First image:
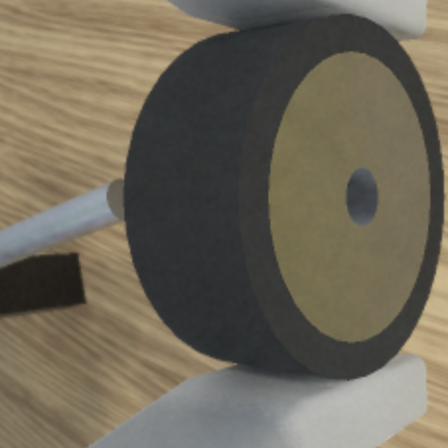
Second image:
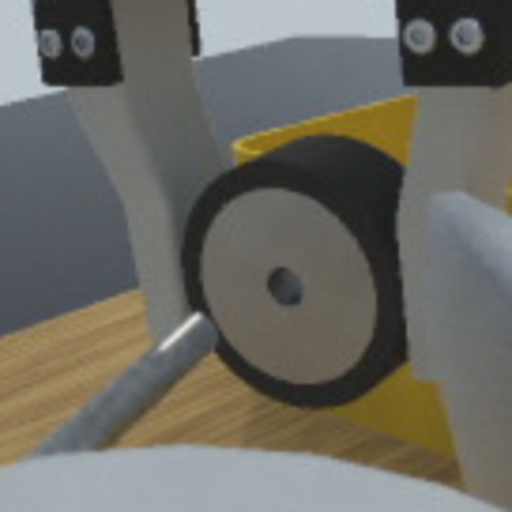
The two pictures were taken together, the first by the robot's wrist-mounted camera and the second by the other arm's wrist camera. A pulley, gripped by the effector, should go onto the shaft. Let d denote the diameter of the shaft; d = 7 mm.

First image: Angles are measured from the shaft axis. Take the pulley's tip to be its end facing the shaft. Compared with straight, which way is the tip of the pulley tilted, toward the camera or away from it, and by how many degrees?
Away from the camera, 4°
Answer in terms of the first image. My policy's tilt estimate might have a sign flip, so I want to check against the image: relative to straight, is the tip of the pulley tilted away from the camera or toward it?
The tip is tilted away from the camera.
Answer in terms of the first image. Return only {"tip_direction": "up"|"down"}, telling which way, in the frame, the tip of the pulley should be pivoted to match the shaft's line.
{"tip_direction": "down"}
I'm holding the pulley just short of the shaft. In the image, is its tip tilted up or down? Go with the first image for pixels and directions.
Up
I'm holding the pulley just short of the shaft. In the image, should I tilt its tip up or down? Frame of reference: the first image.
Down
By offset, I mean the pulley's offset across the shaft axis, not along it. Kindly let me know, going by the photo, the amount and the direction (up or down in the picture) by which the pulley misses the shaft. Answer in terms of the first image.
Down, 6 mm
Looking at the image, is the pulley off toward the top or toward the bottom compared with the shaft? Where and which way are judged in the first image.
It's off toward the bottom of the image.
